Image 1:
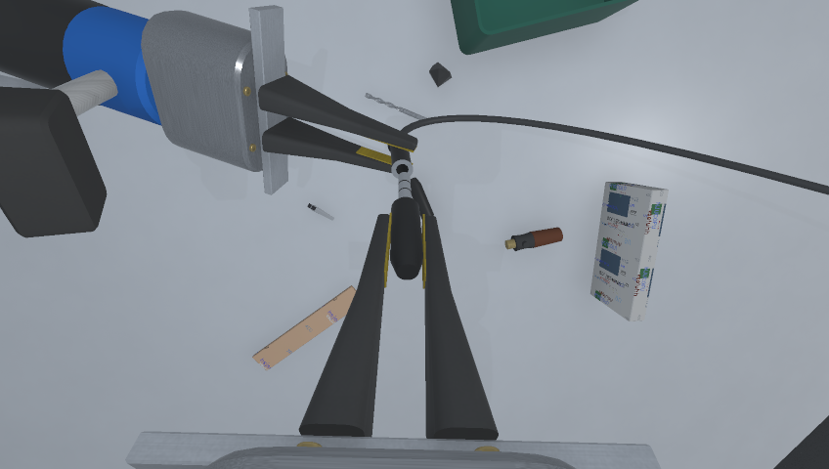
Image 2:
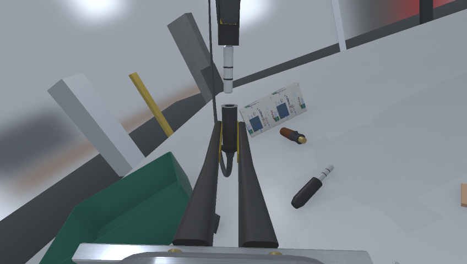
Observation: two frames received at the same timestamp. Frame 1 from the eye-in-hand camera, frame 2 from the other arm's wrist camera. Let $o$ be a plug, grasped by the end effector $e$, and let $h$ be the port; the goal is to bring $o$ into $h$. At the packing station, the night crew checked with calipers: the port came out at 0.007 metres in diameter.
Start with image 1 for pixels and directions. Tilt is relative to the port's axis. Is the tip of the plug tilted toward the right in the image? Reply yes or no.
yes
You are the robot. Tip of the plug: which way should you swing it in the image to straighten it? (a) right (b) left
b
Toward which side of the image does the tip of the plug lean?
Right
